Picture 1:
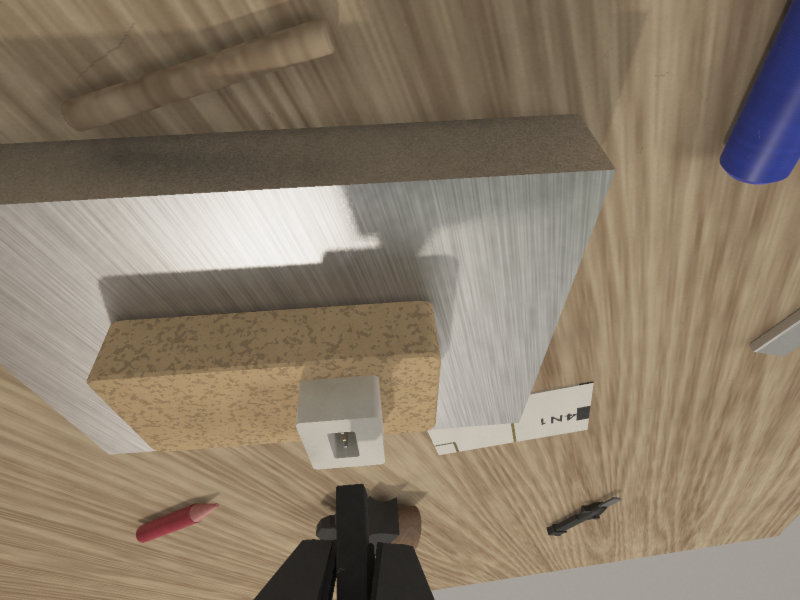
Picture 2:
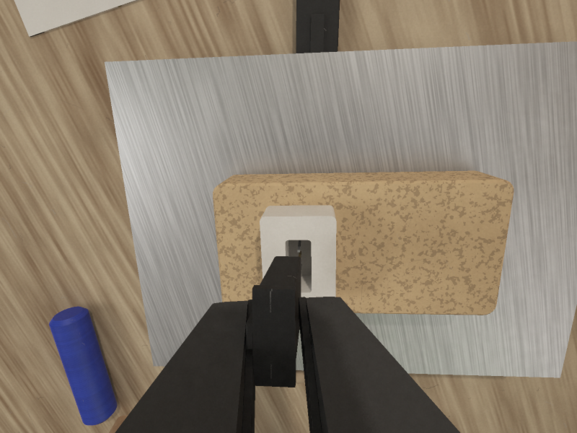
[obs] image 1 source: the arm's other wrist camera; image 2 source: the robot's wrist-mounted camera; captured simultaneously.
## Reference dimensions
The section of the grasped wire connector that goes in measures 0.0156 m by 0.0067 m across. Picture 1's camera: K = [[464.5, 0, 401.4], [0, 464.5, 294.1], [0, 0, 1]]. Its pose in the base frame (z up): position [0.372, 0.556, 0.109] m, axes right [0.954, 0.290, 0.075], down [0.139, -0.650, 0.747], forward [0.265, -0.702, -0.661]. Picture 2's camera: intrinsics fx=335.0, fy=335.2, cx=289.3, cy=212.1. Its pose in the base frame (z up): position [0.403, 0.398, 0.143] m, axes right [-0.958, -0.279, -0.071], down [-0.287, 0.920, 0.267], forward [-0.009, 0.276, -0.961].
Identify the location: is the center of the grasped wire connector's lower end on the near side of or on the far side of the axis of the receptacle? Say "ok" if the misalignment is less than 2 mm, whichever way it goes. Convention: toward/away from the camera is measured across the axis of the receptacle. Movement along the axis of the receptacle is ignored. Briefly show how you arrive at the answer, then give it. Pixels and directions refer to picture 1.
Picture 1: tip at [352, 489], receptacle at [344, 445]
Picture 2: tip at [287, 286], receptacle at [298, 266]
Let g be the gap along the axis, d the offset away from picture 1's camera, and s the offset to the right in picture 1
s ≈ 2.2 mm
In picture 1 it looks 10.7 mm out along the axis: 0.92 g + 0.4 d = 10.7
In picture 2 it looks 5.2 mm out along the axis: 0.42 g - 0.91 d + 0.02 s = 5.2
Solving: g = 11.7 mm, d = -0.2 mm
Final answer: ok
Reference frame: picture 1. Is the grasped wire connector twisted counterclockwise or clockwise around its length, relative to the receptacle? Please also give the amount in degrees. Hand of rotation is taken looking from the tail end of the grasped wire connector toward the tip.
clockwise, 1°
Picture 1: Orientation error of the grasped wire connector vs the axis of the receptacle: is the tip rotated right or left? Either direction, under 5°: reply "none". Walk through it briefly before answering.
Tip at [352, 489]
20 mm back along its center line: [354, 582]
If it were straight, that would be at [352, 581]
The difference has a component of 1.9 px right
At about 4.43 px/mm, that's 1.9 / 4.43 = 0.4 mm
Its tail end leans asin(0.4 / 20) = 1° that way, so its tip points left
Final answer: none
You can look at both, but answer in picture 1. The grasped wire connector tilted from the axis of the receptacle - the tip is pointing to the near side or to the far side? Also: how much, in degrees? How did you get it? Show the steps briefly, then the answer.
If it were straight, the grasped wire connector would be seen about 71° from end-on
It's seen about 81° from end-on
Its tail end leans 81 - 71 = 10° to the far side, so its tip points to the near side
Final answer: near side, 10°
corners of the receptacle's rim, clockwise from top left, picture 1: [326, 433], [354, 431], [360, 456], [334, 458]
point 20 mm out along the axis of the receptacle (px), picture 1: [343, 525]
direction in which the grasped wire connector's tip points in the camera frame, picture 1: [-0.08, -0.85, 0.52]
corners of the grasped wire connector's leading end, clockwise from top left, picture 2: [274, 255], [301, 256], [301, 317], [274, 316]
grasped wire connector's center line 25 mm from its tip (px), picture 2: [275, 331]
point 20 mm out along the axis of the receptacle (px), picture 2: [294, 304]
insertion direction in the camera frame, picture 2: [0.07, -0.27, 0.96]
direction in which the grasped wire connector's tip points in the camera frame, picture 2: [0.08, -0.10, 0.99]
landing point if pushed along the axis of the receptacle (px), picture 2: [290, 266]
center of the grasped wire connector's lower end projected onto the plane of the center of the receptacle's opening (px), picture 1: [352, 445]
